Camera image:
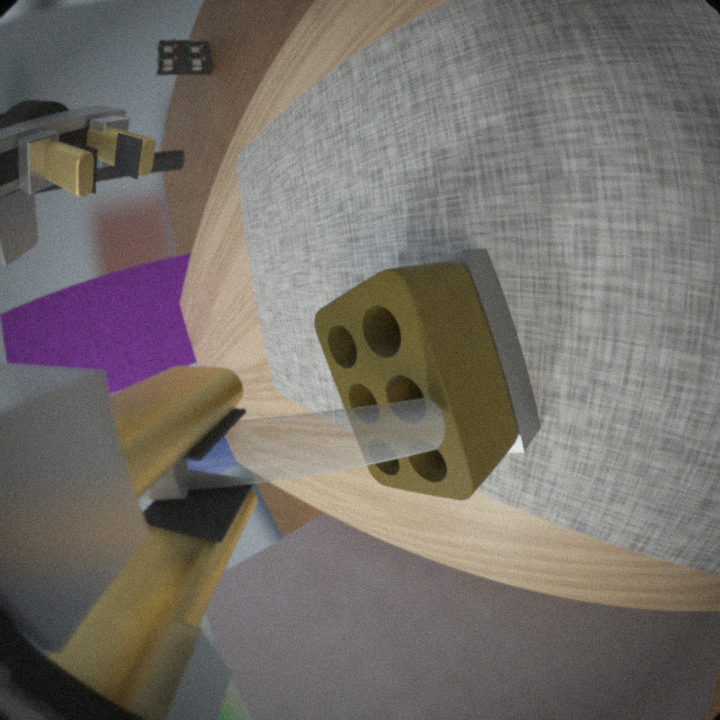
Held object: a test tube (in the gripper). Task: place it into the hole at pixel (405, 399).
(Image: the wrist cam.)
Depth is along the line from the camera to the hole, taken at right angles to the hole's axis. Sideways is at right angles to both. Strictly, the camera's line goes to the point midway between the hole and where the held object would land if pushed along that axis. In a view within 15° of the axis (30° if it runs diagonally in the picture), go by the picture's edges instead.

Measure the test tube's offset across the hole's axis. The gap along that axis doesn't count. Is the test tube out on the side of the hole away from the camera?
No

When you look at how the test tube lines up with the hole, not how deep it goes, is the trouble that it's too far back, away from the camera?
No

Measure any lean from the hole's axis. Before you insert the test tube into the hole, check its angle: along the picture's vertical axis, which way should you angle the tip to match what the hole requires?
Up

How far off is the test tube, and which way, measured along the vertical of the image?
12 mm toward the bottom

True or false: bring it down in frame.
False

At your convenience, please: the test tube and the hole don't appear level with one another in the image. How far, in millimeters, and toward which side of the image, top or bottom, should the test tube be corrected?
Toward the top, 12 mm

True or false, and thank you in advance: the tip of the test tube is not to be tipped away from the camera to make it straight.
False

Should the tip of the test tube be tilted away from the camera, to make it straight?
Yes

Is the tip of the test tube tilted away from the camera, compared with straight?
No
